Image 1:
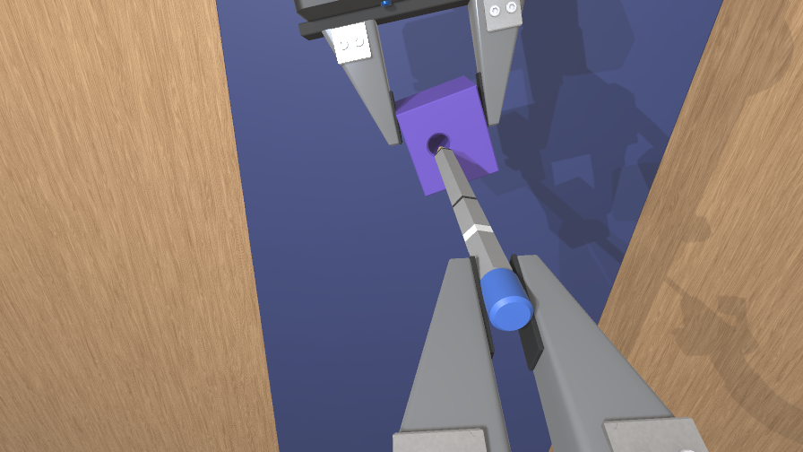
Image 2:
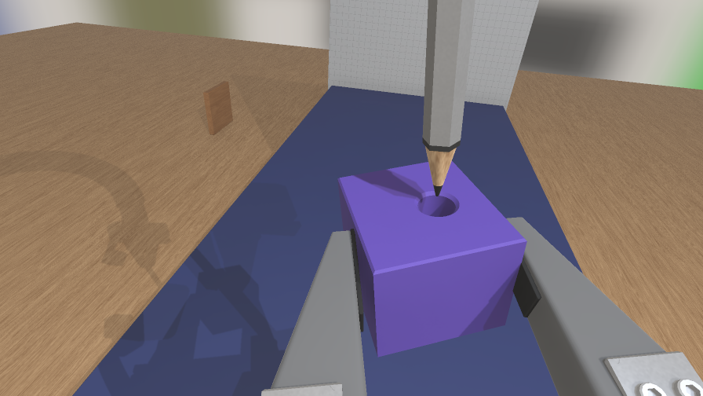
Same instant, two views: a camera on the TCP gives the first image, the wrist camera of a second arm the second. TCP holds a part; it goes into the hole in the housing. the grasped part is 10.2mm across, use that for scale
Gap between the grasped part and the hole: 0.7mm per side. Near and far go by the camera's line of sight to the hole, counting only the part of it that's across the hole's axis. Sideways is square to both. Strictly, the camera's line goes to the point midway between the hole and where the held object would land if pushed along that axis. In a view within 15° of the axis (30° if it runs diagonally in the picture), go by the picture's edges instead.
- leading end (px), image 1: (440, 146)
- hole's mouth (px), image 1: (439, 145)
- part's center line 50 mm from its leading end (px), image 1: (454, 181)
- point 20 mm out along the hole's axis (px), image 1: (444, 157)
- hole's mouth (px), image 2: (436, 203)
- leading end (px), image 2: (437, 195)
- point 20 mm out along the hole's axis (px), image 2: (440, 145)
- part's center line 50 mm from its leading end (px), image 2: (450, 14)
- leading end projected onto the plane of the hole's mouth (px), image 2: (436, 203)
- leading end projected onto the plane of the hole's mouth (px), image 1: (439, 145)
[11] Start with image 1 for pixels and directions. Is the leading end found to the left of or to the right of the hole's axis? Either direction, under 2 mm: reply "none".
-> none
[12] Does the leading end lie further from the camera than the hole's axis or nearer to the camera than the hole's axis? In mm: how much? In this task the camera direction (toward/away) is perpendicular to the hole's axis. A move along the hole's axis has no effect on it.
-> 0 mm
